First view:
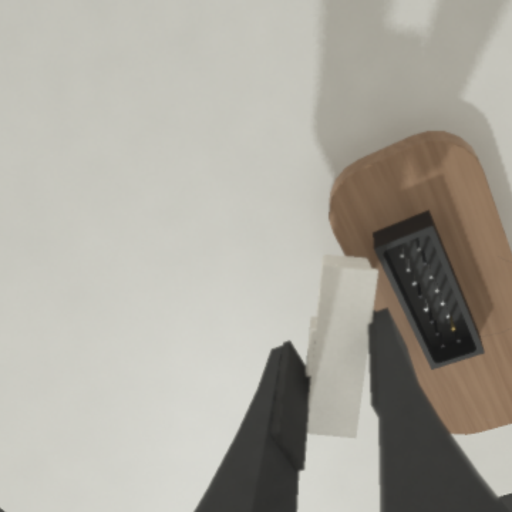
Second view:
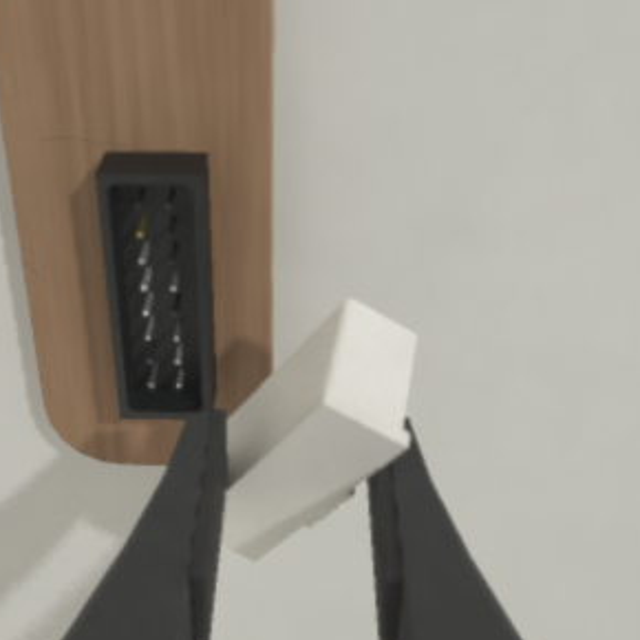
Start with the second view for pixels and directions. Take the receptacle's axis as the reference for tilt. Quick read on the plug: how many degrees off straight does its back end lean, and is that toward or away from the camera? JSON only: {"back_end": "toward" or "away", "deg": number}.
{"back_end": "away", "deg": 18}
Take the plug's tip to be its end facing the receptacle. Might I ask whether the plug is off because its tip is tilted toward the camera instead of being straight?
Yes
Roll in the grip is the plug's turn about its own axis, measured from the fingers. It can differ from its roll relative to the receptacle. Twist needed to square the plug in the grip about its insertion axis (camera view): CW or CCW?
CCW
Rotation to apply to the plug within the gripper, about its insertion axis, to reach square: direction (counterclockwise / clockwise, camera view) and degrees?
counterclockwise, 29°
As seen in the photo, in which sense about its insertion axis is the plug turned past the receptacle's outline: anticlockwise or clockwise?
clockwise
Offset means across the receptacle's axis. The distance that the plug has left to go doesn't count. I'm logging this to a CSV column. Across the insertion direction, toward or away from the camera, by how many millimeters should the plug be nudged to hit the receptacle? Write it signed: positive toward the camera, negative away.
4.5
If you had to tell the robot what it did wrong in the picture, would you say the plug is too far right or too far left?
I'd say it's too far right.
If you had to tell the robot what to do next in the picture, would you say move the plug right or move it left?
I'd say move it left.
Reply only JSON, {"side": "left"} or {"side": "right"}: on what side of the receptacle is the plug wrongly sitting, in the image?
{"side": "right"}
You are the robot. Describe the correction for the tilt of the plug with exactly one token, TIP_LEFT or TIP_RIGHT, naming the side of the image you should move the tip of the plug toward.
TIP_LEFT
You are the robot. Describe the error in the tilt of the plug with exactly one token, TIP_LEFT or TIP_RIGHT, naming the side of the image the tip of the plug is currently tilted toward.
TIP_RIGHT
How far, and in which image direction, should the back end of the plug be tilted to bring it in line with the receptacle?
8° to the right
